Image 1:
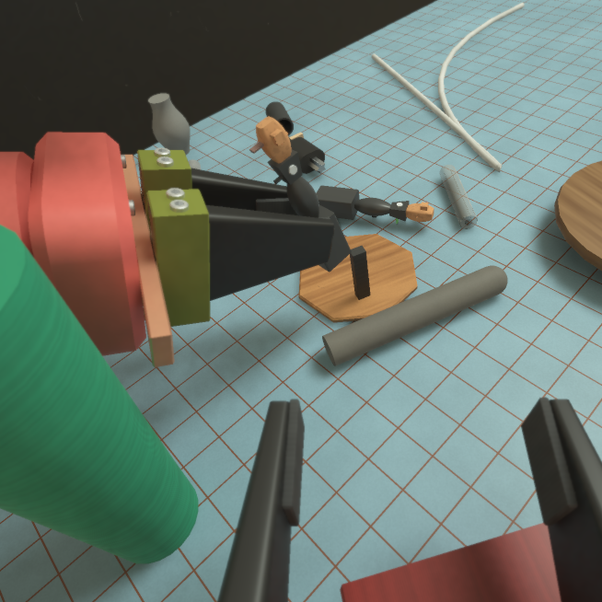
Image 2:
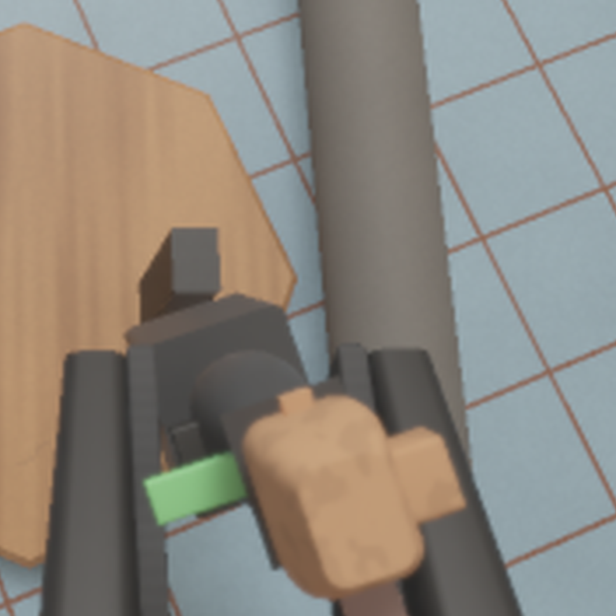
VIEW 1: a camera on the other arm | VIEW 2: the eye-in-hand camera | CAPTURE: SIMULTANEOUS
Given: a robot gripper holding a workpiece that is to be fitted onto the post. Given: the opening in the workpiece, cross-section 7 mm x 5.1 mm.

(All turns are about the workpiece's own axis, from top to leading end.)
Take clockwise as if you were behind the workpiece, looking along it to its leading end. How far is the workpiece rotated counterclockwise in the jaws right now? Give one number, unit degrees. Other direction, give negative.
+18
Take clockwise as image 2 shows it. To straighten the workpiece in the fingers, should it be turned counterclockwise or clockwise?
Clockwise
